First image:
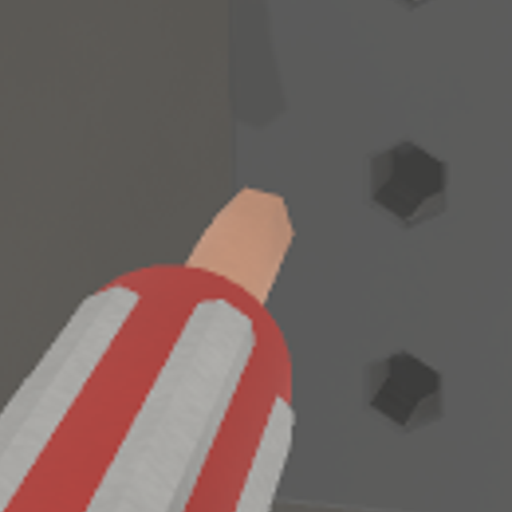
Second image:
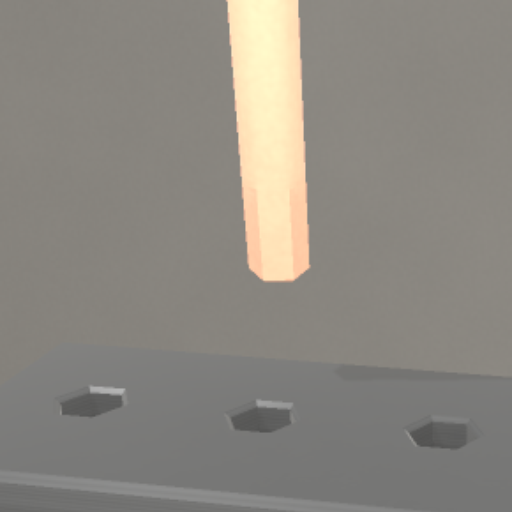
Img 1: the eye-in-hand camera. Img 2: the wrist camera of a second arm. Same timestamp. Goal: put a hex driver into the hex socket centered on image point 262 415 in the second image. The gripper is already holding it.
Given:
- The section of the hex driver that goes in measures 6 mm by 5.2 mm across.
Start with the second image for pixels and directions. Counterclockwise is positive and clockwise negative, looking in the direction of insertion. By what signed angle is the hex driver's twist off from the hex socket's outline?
+17°
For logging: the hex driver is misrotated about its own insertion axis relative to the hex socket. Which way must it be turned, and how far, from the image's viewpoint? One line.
clockwise 17 degrees
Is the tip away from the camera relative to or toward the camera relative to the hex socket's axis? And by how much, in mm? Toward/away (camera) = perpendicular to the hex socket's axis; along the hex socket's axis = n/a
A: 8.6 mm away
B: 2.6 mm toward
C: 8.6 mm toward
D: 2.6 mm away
A
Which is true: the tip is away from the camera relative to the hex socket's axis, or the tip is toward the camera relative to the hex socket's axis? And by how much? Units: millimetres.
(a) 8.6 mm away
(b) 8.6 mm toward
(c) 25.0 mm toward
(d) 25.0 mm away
a
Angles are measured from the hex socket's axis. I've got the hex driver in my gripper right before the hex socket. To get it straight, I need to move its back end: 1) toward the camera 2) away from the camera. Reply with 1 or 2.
2
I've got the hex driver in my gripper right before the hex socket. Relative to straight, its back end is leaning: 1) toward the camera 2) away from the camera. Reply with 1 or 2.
1
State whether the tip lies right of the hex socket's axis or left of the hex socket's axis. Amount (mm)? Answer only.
Right, 2.8 mm
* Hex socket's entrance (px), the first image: (406, 183)
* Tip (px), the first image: (255, 223)
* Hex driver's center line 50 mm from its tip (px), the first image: (154, 420)
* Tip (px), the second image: (279, 270)
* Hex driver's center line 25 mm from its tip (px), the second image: (263, 16)
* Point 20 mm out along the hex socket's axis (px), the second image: (245, 215)
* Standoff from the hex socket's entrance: 12.0 mm
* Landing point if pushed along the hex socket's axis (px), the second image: (287, 379)
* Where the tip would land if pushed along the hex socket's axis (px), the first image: (297, 180)
